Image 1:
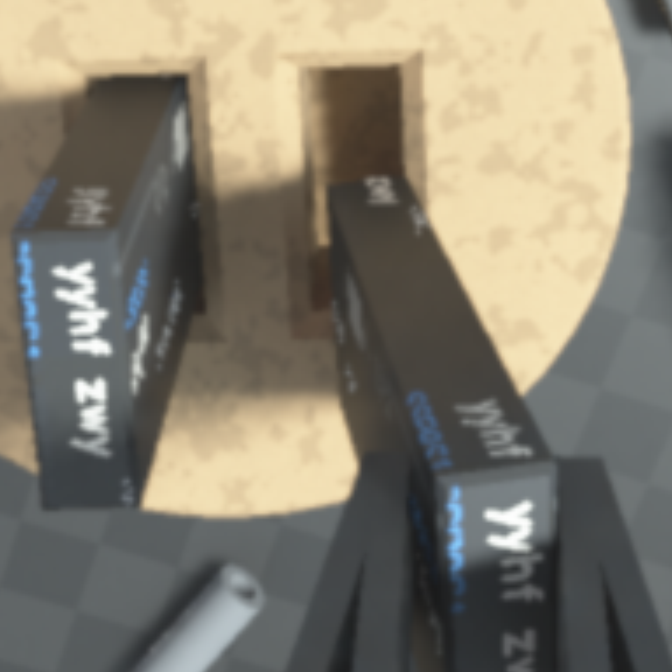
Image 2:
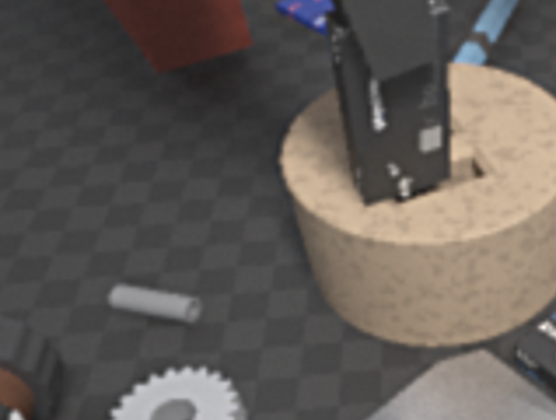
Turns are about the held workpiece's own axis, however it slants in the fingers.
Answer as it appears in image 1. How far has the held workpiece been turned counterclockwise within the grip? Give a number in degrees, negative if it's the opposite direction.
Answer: +2
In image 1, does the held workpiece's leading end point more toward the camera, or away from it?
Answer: Away
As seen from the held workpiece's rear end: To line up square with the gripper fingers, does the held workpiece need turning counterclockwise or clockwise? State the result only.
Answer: Clockwise
